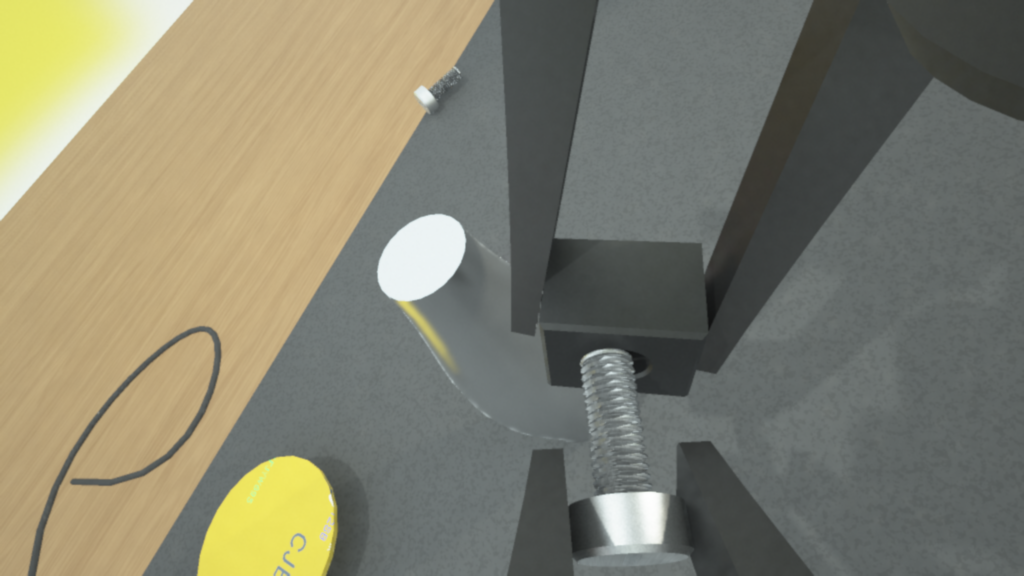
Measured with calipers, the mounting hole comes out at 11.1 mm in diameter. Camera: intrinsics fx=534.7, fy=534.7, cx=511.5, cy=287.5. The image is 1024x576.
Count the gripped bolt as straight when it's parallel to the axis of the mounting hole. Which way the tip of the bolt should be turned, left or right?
It should be turned to the right.
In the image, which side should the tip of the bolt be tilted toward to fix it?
Right
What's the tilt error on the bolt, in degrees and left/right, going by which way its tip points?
10° left
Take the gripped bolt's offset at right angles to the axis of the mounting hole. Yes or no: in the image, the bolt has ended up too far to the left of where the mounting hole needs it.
Yes
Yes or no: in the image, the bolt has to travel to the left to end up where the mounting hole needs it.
No
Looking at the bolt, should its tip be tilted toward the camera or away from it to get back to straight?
away
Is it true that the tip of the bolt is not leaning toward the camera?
No
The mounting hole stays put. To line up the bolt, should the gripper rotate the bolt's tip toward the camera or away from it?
Rotate the tip 4° away from the camera.
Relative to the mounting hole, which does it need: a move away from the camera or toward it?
away
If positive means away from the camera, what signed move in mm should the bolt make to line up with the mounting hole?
+4 mm
